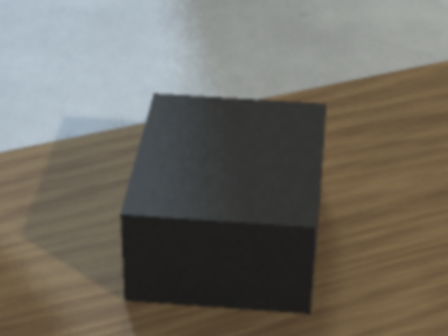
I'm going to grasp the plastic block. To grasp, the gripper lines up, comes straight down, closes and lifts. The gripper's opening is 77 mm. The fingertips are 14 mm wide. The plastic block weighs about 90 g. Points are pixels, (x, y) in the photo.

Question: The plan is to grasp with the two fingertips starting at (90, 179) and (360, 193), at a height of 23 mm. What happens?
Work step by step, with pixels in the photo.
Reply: Way in: clear.
The fingers overlap it by 7 mm from their tips.
Width at the pads: 52 mm
Once gripped, the pads press on it head-on.
Weight: about 90 g
Center of mass: (228, 198), 5 mm horizontally from the middle of where it's gripped
The pads can hold that.
Answer: It's held firmly, and lifts cleanly.
